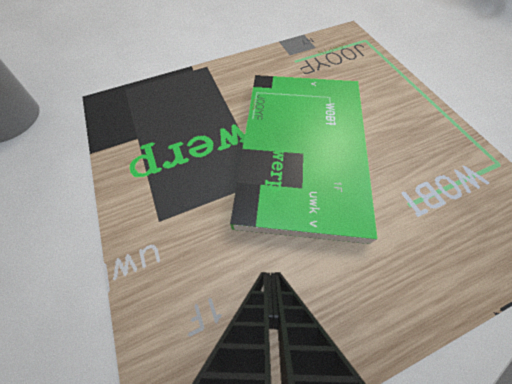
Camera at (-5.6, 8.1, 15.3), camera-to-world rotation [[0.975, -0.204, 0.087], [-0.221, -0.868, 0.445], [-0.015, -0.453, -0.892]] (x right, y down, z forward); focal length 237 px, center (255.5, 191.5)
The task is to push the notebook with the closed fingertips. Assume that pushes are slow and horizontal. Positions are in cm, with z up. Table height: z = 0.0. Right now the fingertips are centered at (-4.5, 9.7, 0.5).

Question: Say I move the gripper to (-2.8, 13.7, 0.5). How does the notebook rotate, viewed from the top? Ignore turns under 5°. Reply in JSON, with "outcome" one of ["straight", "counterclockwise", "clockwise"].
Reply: {"outcome": "straight"}

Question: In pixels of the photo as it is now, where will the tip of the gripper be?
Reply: (280, 210)

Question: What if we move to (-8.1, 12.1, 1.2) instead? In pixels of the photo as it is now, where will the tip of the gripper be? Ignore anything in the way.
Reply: (202, 249)

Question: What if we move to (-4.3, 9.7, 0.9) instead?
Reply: (274, 275)

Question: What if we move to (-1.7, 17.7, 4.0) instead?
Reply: (285, 126)
